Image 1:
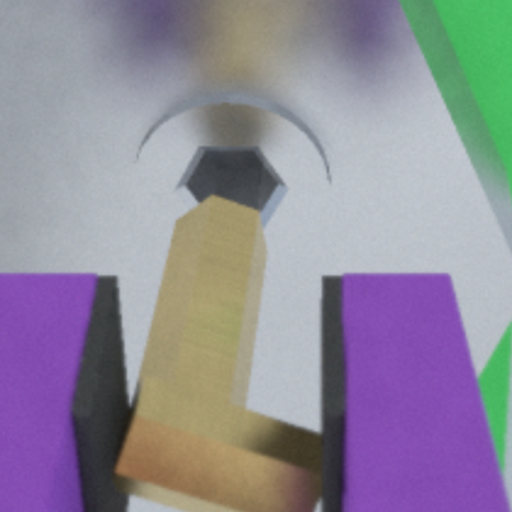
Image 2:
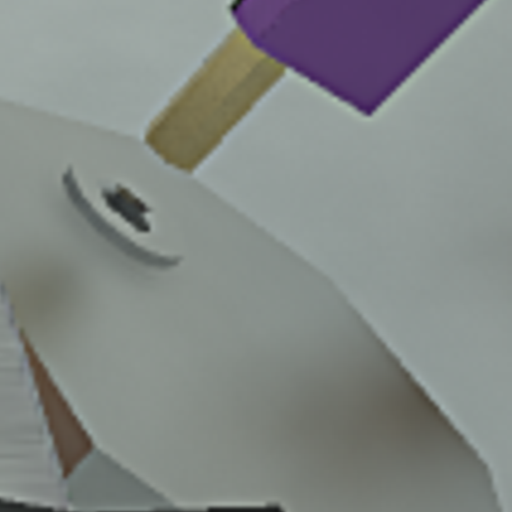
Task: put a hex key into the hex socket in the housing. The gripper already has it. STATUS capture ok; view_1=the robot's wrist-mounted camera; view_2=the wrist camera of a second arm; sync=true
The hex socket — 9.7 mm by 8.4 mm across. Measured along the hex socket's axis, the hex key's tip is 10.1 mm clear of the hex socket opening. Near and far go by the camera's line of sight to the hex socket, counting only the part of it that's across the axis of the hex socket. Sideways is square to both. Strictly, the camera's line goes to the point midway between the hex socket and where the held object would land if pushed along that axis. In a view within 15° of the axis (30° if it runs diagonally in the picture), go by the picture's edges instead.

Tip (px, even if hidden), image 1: (222, 232)
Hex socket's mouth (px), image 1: (231, 189)
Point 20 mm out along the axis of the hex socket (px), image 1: (217, 305)
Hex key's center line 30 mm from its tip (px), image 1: (183, 441)
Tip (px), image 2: (167, 151)
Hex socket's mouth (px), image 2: (129, 206)
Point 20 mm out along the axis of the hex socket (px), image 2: (220, 102)
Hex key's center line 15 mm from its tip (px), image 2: (238, 72)
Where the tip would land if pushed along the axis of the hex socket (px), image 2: (121, 203)
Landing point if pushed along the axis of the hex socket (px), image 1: (229, 178)

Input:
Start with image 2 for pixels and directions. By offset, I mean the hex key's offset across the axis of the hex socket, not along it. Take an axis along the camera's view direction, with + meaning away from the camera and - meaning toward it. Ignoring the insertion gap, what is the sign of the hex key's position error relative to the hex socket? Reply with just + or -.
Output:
-

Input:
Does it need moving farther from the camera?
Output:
Yes.

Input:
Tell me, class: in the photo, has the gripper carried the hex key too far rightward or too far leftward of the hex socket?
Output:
It has carried it too far leftward.

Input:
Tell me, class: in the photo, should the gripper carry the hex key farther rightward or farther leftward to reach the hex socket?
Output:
It should carry it farther rightward.

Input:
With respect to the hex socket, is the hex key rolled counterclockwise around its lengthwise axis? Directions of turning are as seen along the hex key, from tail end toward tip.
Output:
No

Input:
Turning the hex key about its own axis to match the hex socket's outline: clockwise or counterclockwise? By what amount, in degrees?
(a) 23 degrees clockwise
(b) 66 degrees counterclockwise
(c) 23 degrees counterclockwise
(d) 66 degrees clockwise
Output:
c

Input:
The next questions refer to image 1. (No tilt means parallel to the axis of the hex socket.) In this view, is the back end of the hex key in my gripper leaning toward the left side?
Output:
Yes
